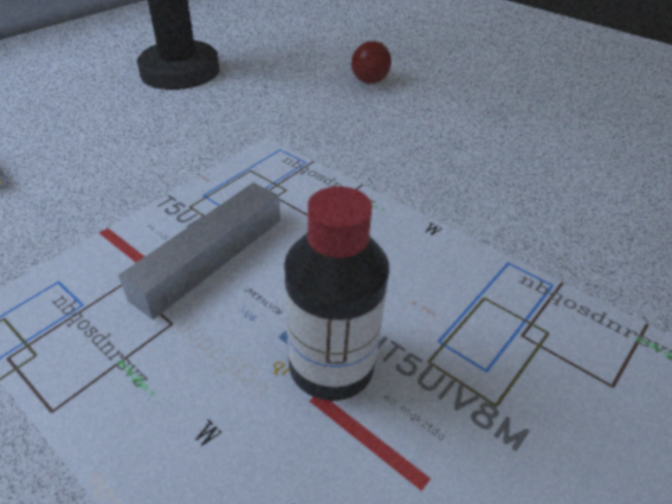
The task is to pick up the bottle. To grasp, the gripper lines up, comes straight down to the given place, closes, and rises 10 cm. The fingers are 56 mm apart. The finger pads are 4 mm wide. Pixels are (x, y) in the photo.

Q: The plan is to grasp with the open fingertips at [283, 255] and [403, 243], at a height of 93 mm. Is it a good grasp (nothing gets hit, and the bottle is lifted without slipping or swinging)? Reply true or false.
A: true
